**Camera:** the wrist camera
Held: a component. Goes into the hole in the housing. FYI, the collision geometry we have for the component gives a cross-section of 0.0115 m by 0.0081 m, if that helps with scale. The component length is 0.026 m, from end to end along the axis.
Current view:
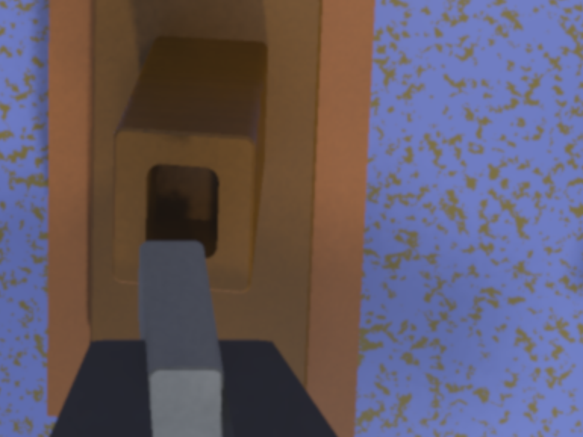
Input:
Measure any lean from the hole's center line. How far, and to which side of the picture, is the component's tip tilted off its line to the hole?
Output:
10.8° to the left
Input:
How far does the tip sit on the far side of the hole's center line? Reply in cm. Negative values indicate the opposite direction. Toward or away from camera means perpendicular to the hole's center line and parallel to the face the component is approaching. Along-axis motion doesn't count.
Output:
0.5
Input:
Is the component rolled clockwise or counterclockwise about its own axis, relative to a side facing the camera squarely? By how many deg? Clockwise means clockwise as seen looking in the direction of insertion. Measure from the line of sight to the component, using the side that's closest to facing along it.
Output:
6.6 degrees clockwise
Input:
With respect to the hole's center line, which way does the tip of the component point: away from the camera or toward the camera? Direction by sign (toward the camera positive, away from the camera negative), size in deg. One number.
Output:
4.1
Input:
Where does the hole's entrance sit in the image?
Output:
[182, 211]
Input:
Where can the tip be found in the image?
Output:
[170, 280]
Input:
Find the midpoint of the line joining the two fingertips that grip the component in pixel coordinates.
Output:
[180, 360]
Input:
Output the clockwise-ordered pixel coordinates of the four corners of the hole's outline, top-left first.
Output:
[146, 162], [219, 168], [217, 260], [145, 254]
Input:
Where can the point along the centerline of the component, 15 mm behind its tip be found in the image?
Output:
[178, 351]
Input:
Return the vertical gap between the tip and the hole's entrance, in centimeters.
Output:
1.1
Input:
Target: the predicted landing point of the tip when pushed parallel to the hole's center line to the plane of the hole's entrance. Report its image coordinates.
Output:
[179, 243]
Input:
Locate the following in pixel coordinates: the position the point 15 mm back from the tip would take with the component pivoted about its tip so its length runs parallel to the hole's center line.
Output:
[156, 338]
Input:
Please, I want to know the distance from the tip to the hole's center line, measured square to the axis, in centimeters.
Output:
0.5
